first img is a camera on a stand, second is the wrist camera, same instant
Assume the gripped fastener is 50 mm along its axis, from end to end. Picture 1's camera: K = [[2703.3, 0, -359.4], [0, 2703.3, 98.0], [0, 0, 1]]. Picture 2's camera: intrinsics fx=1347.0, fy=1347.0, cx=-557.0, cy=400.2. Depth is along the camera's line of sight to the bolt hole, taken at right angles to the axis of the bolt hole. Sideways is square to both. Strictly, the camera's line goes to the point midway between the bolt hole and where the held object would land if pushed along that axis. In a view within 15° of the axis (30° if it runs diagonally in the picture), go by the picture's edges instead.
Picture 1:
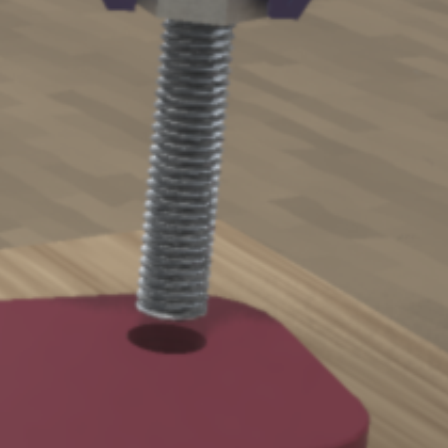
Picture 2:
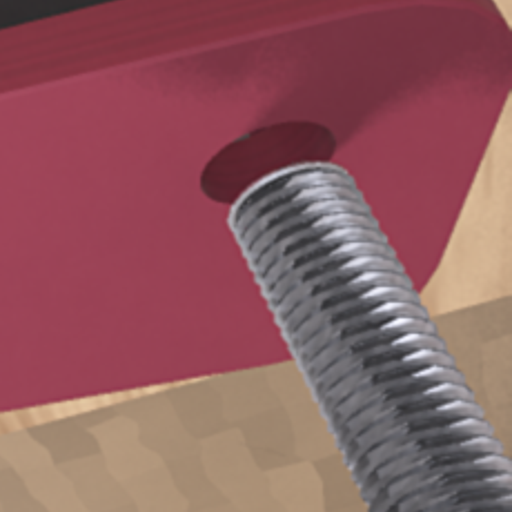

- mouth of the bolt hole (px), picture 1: (166, 338)
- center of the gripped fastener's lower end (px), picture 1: (171, 310)
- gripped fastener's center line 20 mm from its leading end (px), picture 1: (184, 171)
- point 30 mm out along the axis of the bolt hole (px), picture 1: (182, 133)
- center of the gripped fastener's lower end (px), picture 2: (287, 197)
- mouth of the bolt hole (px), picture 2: (266, 164)
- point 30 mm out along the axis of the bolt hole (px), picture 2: (394, 449)
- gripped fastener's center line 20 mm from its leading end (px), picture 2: (382, 379)
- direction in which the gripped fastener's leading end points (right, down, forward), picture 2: [-0.02, -0.82, 0.58]
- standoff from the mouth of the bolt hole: 4.2 mm
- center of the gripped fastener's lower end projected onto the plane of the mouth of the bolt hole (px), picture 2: (271, 162)
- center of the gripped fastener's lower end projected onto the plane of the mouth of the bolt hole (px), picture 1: (168, 338)
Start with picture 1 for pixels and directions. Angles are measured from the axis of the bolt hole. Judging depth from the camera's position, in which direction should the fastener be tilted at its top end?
Toward the camera's position
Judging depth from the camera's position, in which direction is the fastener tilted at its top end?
Away from the camera's position
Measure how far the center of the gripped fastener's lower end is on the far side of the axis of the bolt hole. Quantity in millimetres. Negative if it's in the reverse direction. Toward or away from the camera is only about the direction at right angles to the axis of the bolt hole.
0.3
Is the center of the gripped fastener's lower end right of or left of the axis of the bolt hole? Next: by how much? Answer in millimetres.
0.3 mm right
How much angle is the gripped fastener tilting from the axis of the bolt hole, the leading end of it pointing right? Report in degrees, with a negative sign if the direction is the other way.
-1
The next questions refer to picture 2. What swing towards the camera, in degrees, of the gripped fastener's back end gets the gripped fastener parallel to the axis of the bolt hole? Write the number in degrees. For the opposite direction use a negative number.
-1
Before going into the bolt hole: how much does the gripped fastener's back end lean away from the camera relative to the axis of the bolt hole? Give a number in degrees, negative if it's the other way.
-1
